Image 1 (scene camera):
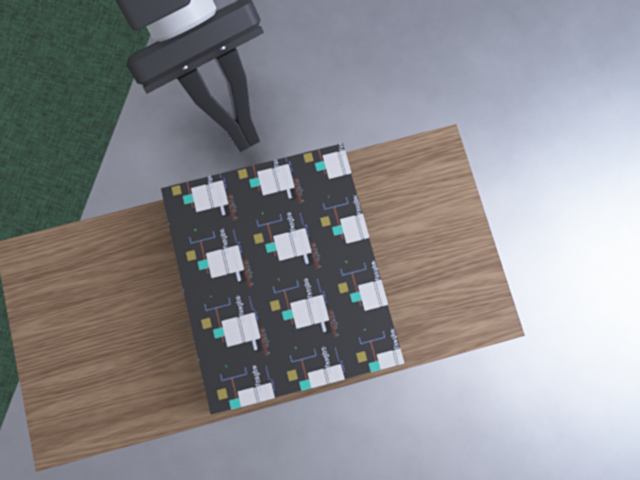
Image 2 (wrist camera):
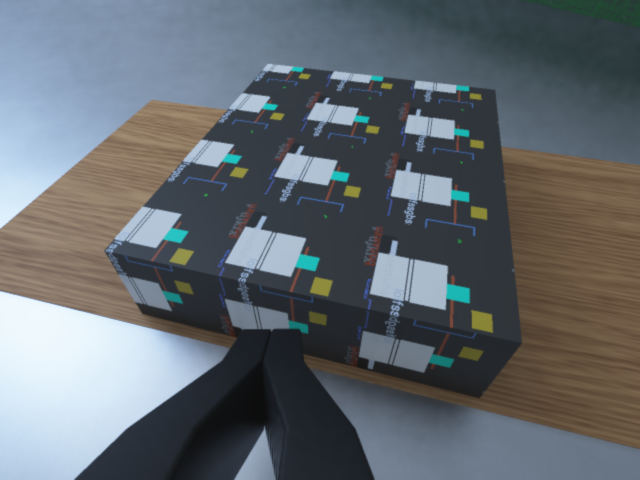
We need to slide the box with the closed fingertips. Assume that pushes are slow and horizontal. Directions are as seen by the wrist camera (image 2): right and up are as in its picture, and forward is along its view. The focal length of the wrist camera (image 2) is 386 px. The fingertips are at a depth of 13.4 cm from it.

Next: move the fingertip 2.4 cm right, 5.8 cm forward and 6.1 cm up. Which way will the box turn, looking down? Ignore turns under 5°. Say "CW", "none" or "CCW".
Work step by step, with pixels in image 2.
The push goes from (272, 360) to (335, 201).
In image 2, it goes mostly up.
The center of mass is at (344, 185). Projected to the push's height, it's at (346, 165).
The push's line passes through the center of mass.
Pushing up, through the center of mass, slides it with almost no turn.
Answer: none

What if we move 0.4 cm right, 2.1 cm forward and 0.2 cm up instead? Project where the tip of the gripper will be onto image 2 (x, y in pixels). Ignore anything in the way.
(290, 338)
